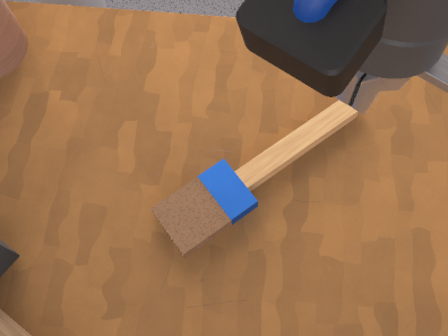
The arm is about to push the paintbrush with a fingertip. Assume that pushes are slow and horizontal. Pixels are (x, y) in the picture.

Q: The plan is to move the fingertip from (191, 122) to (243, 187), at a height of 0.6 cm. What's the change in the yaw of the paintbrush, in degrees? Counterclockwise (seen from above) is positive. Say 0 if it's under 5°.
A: 19
